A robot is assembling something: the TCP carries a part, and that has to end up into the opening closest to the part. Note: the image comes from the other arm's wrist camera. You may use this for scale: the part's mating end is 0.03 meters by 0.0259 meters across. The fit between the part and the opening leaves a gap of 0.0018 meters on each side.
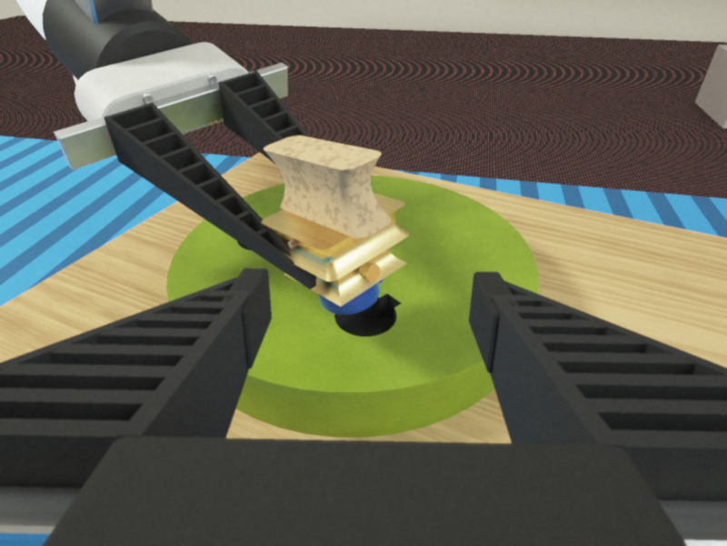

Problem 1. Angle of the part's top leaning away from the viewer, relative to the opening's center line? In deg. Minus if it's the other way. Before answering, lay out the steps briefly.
Tip at (350, 296)
50 mm back along its center line: (326, 188)
If it were straight, that would be at (347, 190)
The difference has a component of 4.4 px away from the viewer
At about 1.24 px/mm, that's 4.4 / 1.24 = 3.5 mm
Its top leans asin(3.5 / 50) = 4° that way, so its tip points toward the viewer
Answer: 4
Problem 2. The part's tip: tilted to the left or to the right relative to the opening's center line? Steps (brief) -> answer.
Tip at (350, 296)
50 mm back along its center line: (326, 188)
If it were straight, that would be at (347, 190)
The difference has a component of 22.0 px to the left
At about 2.71 px/mm, that's 22.0 / 2.71 = 8.1 mm
Its top leans asin(8.1 / 50) = 9° that way, so its tip points to the right
Answer: Right
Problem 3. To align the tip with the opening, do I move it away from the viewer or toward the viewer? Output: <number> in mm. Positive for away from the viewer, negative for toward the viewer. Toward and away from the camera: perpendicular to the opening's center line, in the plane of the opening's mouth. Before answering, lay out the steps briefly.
Tip at (350, 296), opening at (365, 315)
Gap along the axis ≈ 20.6 mm
Pushed straight in, it lands at (351, 331)
Its miss has a component of 16.8 px toward the viewer
Scale that way ≈ 1.46 px/mm
Offset = 16.8 / 1.46 = 11.5 mm
Answer: 11.5
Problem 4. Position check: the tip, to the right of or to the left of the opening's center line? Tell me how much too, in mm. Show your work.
Tip at (350, 296), opening at (365, 315)
Gap along the axis ≈ 20.6 mm
Pushed straight in, it lands at (351, 331)
Its miss has a component of 14.5 px to the left
Scale that way ≈ 2.16 px/mm
Offset = 14.5 / 2.16 = 6.7 mm
Answer: Left, 6.7 mm
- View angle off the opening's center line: 49°
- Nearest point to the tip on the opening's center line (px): (365, 280)
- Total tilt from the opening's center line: 10°
